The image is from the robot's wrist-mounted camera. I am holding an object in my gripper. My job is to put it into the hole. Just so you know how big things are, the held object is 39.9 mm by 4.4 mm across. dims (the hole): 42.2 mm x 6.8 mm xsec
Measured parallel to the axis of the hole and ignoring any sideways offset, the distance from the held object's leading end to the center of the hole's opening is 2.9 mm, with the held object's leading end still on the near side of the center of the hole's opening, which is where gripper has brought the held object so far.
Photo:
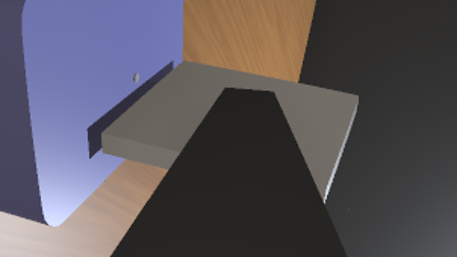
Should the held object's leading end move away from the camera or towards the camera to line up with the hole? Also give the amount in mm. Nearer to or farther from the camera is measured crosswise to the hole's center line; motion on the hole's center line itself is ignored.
1.1 mm away
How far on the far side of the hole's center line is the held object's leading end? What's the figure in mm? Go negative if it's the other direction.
-1.1
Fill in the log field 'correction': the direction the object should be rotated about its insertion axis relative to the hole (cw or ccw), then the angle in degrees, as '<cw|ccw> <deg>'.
cw 3
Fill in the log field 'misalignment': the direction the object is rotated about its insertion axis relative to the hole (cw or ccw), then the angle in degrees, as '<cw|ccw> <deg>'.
ccw 3
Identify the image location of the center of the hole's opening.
(136, 103)
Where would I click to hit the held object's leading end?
(146, 100)
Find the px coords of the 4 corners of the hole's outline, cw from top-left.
(87, 128), (173, 60), (173, 84), (89, 159)
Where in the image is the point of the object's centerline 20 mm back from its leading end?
(232, 119)
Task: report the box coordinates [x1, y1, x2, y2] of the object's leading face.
[100, 60, 182, 152]
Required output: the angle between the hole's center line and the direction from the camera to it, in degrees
66
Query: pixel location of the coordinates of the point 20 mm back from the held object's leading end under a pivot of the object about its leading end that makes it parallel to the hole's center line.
(233, 115)
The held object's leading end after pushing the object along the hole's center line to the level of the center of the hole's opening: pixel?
(134, 98)
